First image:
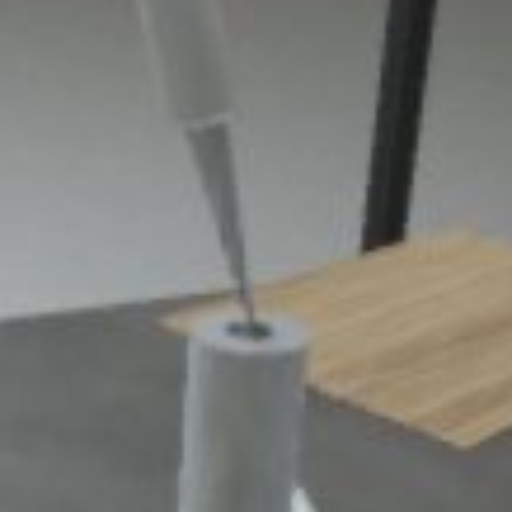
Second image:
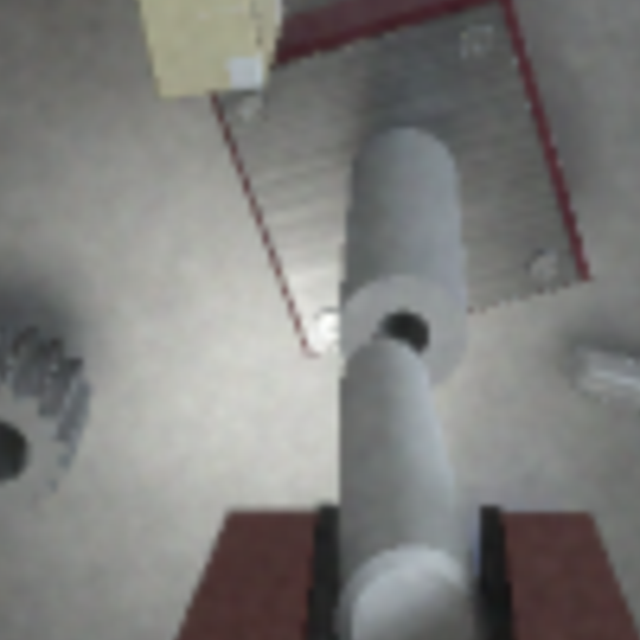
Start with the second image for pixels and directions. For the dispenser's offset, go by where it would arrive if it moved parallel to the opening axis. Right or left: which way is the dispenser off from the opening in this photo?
It's off to the left.
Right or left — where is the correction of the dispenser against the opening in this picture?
Right
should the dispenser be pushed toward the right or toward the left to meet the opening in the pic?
toward the right
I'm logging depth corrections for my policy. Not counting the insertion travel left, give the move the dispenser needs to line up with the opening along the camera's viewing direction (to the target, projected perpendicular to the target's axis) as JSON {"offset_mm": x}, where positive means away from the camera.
{"offset_mm": 2}
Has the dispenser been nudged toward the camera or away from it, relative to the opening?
Toward it
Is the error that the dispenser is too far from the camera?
No
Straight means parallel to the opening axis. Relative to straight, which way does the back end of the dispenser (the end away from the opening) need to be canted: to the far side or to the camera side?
Far side
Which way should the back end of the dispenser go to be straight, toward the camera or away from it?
Away from the camera, by 18°.
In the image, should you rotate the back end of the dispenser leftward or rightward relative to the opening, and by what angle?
Leftward, 2°
